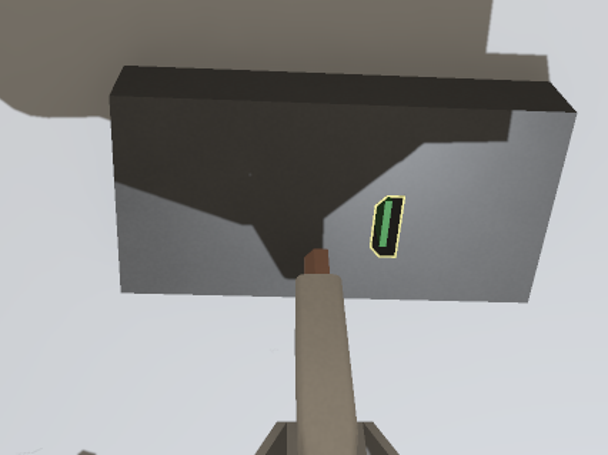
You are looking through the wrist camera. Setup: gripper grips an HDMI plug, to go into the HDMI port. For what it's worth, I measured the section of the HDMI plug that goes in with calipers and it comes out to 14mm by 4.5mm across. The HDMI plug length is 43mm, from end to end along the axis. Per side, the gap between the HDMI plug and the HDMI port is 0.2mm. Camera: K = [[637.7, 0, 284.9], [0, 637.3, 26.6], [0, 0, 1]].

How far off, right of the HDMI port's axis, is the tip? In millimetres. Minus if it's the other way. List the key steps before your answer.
Tip at [315, 276], HDMI port at [386, 227]
Gap along the axis ≈ 3.4 mm
Pushed straight in, it lands at [314, 263]
Its miss has a component of 77.0 px left
Scale that way ≈ 5.02 px/mm
Offset = 77.0 / 5.02 = 15.3 mm
=> -15.3
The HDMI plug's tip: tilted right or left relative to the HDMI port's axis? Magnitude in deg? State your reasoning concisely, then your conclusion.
Tip at [315, 276]
30 mm back along its center line: [323, 421]
If it were straight, that would be at [328, 421]
The difference has a component of 4.0 px left
At about 6.5 px/mm, that's 4.0 / 6.5 = 0.6 mm
Its back end leans asin(0.6 / 30) = 1° that way, so its tip points right
=> 1° right
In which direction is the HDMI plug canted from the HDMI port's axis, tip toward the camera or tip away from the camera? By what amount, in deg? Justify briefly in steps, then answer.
Tip at [315, 276]
30 mm back along its center line: [323, 421]
If it were straight, that would be at [328, 421]
The difference has a component of 0.6 px toward the camera
At about 4.49 px/mm, that's 0.6 / 4.49 = 0.1 mm
Its back end leans asin(0.1 / 30) = 0° that way
=> 0°
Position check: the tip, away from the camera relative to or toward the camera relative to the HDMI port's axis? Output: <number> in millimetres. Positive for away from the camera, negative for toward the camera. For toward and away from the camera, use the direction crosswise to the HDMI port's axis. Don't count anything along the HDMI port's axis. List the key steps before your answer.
Tip at [315, 276], HDMI port at [386, 227]
Gap along the axis ≈ 3.4 mm
Pushed straight in, it lands at [314, 263]
Its miss has a component of 25.7 px away from the camera
Scale that way ≈ 3.96 px/mm
Offset = 25.7 / 3.96 = 6.5 mm
=> 6.5
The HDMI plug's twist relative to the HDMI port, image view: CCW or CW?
CCW
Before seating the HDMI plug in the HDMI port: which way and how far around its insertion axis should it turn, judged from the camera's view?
clockwise 3°
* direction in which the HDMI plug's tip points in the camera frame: [0.00, -0.38, 0.92]
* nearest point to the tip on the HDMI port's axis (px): [389, 238]
